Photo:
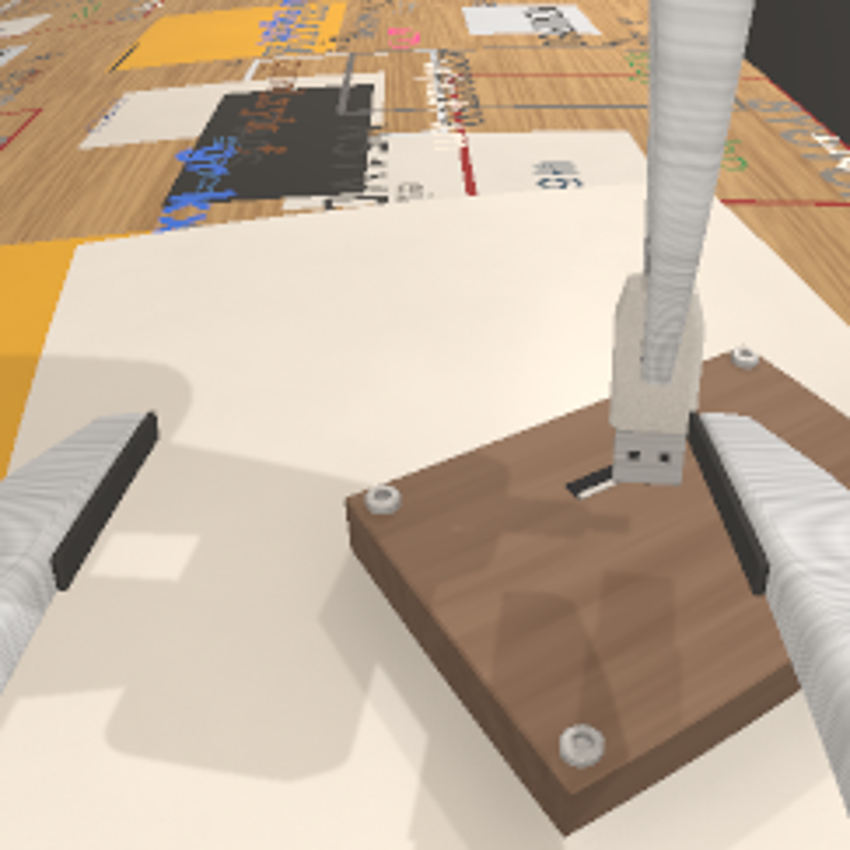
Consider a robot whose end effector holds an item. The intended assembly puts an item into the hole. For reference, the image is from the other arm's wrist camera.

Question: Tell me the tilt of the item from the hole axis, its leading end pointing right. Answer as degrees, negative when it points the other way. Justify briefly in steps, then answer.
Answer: Leading end at [646, 477]
10 mm back along its center line: [650, 428]
If it were straight, that would be at [653, 431]
The difference has a component of 2.4 px left
At about 5.89 px/mm, that's 2.4 / 5.89 = 0.4 mm
Its top leans asin(0.4 / 10) = 2° that way, so its leading end points right
Answer: 2
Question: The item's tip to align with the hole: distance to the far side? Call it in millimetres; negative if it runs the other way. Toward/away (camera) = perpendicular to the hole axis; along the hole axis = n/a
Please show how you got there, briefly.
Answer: Leading end at [646, 477], hole at [597, 481]
Gap along the axis ≈ 10.9 mm
Pushed straight in, it lands at [639, 522]
Its miss has a component of 35.6 px to the near side
Scale that way ≈ 3.55 px/mm
Offset = 35.6 / 3.55 = 10.0 mm
Answer: 10.0
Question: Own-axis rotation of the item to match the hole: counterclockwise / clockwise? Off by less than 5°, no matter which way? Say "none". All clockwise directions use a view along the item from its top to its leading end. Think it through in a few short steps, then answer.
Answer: Across its leading end, its midline runs from [612, 475] to [680, 479]
Matched to the hole, that would run from [619, 488] to [672, 466]
So it's rolled about 40° clockwise
Answer: Counterclockwise
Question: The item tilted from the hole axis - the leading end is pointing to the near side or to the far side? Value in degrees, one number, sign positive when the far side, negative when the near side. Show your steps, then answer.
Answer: If it were straight, the item would be seen about 50° from end-on
It's seen about 56° from end-on
Its top leans 56 - 50 = 6° to the far side, so its leading end points to the near side
Answer: -6
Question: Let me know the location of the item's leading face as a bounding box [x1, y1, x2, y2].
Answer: [612, 468, 680, 486]
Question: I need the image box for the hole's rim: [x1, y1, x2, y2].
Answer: [563, 462, 632, 501]
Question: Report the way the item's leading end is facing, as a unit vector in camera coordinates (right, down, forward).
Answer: [0.03, 0.86, 0.51]
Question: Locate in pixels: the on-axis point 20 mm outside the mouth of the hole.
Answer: [606, 396]
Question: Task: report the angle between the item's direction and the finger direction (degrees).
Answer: 6
